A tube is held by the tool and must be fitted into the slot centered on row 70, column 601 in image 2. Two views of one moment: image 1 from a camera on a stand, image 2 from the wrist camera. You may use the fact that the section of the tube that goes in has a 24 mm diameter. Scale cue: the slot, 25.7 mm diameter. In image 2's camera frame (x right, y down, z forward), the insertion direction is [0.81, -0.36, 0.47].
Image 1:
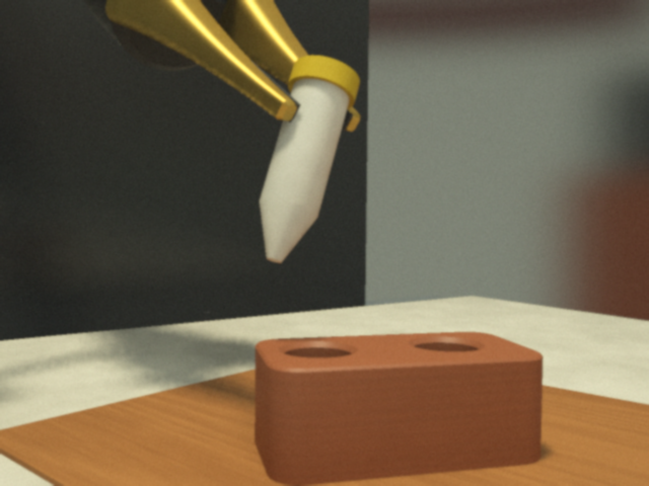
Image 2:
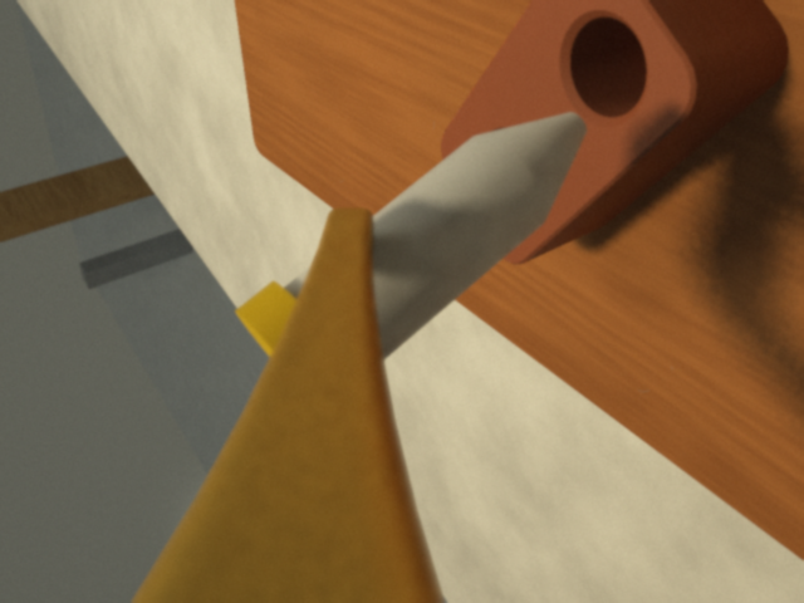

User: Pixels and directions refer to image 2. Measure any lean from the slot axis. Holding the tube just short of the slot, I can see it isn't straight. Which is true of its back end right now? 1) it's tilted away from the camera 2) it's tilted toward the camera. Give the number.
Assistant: 1
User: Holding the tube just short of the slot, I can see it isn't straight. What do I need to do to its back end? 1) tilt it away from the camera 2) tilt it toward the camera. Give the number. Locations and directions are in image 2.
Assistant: 2
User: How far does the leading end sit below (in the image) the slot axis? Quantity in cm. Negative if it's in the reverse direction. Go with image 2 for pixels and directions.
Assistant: 1.00
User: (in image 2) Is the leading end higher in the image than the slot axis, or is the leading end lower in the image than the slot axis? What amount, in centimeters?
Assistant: lower, 1.00 cm
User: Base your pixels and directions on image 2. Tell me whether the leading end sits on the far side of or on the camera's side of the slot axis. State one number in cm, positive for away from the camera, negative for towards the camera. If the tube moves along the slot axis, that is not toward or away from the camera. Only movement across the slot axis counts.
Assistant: -1.95
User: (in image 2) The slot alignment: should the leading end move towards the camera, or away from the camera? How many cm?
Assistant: away, 1.95 cm
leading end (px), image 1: (274, 260)
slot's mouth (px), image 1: (317, 349)
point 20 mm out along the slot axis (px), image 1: (318, 296)
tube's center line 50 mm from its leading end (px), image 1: (306, 145)
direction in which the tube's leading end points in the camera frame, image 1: [-0.25, 0.94, -0.23]
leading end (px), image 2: (576, 123)
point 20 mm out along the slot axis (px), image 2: (545, 88)
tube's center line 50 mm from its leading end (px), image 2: (406, 264)
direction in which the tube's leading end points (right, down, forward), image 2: [0.75, -0.63, 0.22]
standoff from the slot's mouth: 3.23 cm
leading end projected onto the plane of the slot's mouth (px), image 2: (671, 89)
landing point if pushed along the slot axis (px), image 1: (273, 341)
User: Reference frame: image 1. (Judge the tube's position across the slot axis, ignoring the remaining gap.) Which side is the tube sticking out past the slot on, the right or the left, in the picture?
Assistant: left
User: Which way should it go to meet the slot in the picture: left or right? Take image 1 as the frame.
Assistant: Right
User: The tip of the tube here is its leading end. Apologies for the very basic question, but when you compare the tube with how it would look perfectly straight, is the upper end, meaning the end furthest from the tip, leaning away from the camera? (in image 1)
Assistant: Yes
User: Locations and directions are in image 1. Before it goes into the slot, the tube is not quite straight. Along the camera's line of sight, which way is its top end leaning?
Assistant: Away from the camera
